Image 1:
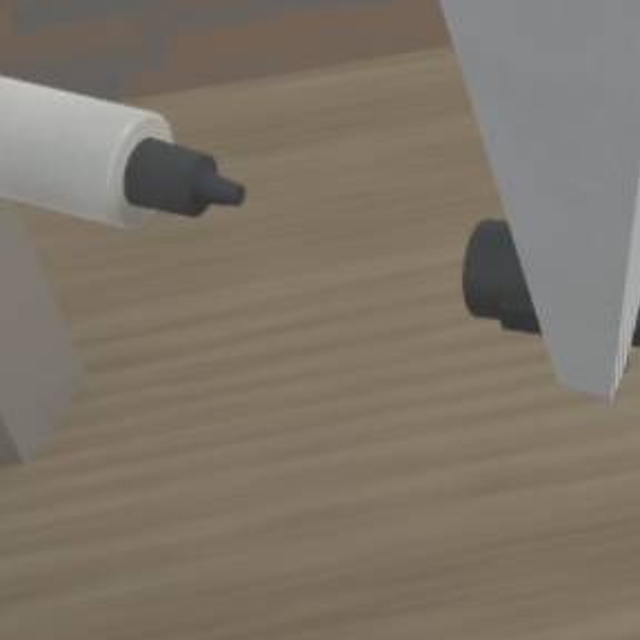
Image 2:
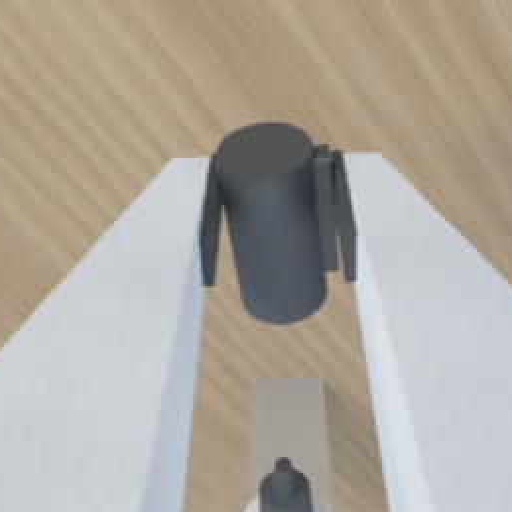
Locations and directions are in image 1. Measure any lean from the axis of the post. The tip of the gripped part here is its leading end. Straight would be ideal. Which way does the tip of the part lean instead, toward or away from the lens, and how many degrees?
Away from the lens, 3.3°

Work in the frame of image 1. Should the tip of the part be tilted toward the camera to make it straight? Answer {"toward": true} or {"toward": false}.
{"toward": true}

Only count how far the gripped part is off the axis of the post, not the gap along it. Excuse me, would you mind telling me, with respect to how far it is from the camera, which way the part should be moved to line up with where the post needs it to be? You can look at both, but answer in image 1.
Farther from the camera

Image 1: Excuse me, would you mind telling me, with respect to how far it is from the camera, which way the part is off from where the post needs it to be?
Too near the camera

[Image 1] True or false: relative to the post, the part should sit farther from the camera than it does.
True

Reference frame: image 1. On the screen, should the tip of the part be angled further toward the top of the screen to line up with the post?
Yes

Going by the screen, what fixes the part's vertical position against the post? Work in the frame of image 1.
Bring it higher
